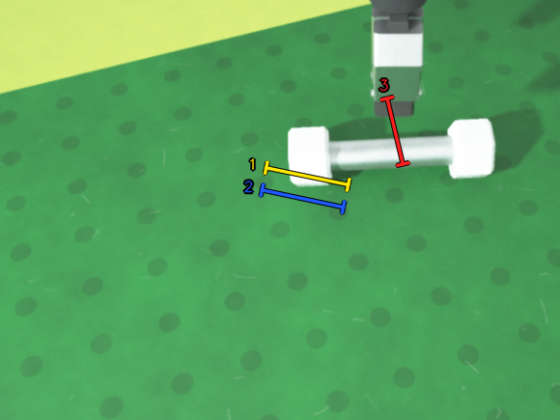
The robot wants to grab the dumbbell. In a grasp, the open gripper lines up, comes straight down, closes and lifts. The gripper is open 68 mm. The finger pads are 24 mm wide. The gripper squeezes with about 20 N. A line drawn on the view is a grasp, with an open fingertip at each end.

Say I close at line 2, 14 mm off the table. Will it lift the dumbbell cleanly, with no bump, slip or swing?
No.
